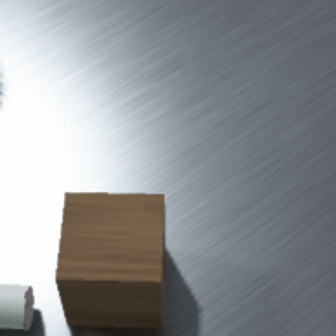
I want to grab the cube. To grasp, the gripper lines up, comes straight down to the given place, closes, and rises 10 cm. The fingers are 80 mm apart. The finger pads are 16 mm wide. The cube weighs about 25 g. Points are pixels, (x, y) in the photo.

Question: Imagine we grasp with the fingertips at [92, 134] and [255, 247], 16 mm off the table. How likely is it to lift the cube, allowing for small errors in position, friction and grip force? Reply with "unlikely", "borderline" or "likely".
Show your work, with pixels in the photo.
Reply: Way in: clear.
Between the pads: nothing. They close 5 mm to the side of it.
Answer: unlikely
